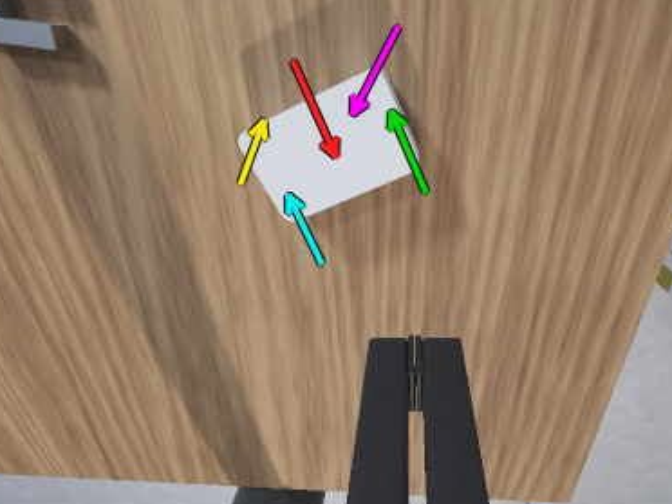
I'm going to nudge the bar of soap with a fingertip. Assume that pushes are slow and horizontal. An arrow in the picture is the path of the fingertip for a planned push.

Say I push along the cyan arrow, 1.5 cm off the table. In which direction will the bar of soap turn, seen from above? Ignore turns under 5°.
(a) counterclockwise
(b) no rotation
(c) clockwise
c
